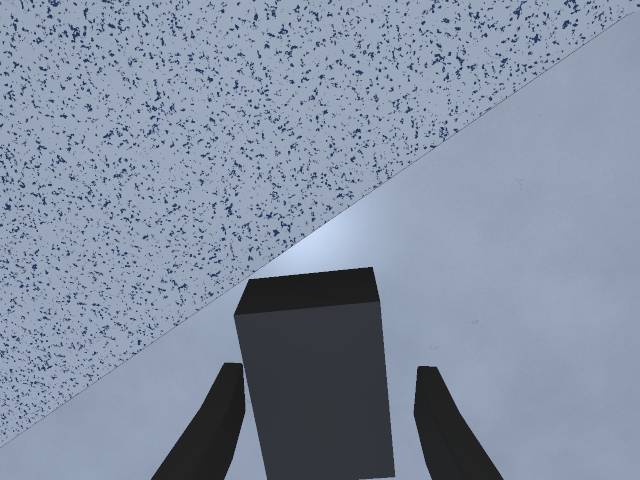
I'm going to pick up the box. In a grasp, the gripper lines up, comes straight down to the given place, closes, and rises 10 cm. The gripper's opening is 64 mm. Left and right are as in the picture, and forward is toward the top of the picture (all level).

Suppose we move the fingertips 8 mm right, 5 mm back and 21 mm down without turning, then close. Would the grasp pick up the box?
No.

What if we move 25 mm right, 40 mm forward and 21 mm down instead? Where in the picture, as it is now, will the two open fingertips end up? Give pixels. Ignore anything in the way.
(312, 267) and (477, 270)

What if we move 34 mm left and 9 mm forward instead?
(150, 367) and (323, 370)
